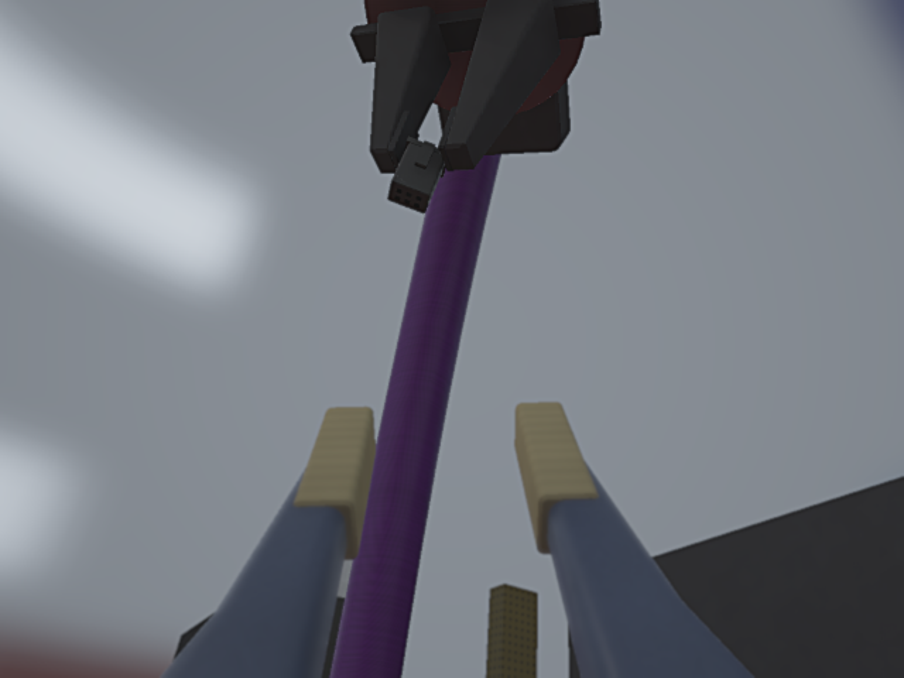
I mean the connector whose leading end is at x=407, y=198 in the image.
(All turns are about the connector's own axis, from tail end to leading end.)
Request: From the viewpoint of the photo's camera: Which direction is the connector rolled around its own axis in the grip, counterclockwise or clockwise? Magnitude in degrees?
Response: 30° clockwise
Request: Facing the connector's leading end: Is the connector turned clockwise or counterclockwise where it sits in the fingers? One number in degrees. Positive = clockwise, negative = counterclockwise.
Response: 30
